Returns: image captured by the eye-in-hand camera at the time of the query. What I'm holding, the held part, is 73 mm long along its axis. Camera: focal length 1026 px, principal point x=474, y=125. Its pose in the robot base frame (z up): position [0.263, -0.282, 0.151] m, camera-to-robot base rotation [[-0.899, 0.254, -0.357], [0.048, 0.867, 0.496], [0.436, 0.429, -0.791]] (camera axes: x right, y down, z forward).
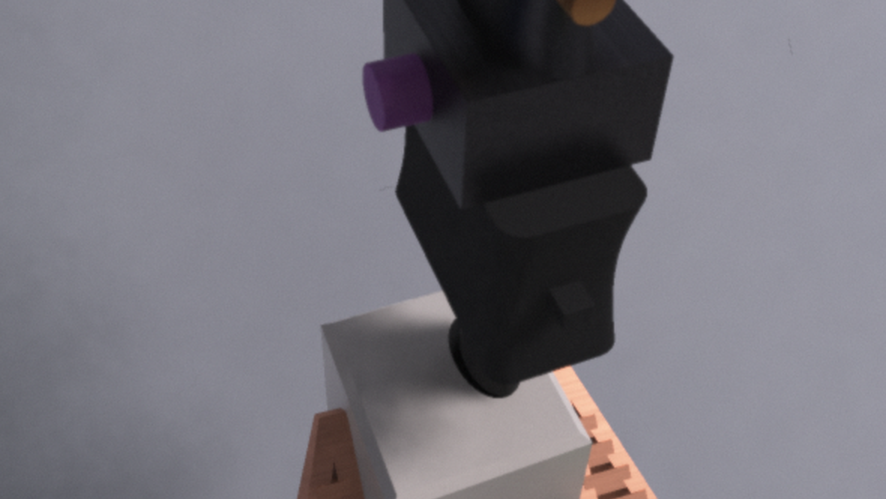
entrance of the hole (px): x=484, y=353
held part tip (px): x=488, y=358
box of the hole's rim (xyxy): [448, 312, 520, 398]
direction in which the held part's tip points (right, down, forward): [-0.05, 0.75, 0.66]
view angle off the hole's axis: 36.6°
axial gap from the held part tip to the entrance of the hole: 0.3 mm
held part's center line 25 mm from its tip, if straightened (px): x=500, y=231
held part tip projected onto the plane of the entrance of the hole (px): x=488, y=360
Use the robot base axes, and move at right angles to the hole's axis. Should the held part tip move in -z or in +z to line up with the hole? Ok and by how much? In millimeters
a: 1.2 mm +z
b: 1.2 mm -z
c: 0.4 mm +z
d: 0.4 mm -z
b
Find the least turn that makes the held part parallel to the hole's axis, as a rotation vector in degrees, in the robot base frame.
[0, 0, 0]
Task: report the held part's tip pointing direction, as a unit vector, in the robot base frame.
[0.00, 0.98, -0.22]
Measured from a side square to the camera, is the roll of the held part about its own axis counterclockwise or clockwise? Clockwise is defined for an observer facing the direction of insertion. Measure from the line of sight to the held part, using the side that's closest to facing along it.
counterclockwise
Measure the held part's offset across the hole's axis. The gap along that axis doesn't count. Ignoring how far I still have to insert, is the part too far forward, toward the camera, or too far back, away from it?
It's too far forward.
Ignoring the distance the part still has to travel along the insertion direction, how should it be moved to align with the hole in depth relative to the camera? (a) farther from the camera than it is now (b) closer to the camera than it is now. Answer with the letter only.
a
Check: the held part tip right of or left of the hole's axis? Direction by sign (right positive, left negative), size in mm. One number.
0.7
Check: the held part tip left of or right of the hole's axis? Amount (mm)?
0.7 mm right
